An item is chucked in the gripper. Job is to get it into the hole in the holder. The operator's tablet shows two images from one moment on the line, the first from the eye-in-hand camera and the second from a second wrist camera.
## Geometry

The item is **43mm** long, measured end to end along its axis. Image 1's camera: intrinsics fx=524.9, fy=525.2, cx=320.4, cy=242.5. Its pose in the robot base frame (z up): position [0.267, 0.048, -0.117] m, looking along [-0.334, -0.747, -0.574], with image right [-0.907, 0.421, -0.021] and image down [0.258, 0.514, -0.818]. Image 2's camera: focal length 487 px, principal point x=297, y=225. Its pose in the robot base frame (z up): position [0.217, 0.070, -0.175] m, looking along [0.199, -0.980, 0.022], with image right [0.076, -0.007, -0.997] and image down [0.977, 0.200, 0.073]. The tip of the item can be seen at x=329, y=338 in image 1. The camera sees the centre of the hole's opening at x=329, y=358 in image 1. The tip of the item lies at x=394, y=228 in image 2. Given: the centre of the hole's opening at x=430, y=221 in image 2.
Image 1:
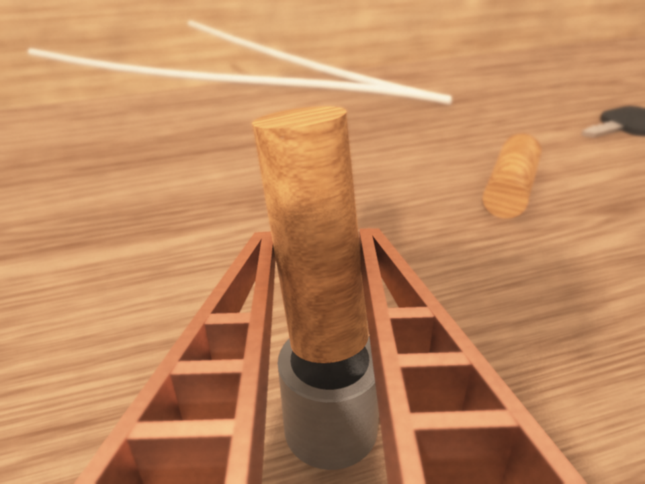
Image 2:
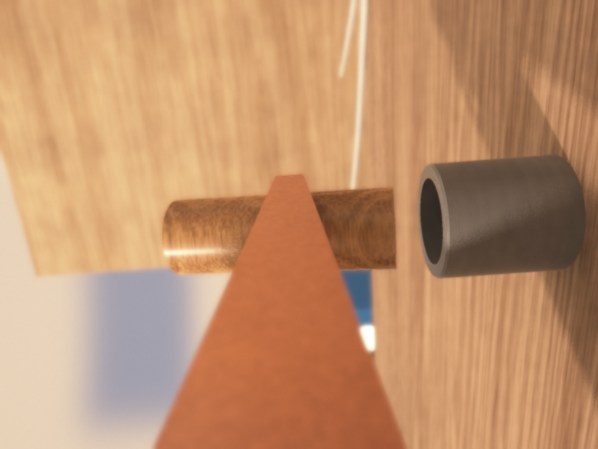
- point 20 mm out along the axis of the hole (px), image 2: x=322, y=229
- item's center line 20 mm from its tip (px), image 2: x=288, y=232
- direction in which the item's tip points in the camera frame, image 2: [0.97, -0.04, -0.22]
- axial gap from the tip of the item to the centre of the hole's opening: 7 mm
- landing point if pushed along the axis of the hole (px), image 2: x=432, y=225
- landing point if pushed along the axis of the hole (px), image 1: x=329, y=362
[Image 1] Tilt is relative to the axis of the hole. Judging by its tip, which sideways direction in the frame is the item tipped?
Right
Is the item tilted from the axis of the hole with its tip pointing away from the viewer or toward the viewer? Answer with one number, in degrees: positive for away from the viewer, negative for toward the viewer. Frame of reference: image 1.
-10
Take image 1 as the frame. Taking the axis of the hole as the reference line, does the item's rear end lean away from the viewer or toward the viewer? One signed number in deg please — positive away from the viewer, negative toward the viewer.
10
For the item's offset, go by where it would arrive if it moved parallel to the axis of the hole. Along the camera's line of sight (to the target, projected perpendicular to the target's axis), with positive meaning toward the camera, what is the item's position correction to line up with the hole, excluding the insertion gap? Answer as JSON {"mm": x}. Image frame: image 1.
{"mm": -1}
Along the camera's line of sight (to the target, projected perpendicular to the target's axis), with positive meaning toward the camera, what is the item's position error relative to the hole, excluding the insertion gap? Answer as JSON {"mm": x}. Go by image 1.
{"mm": 1}
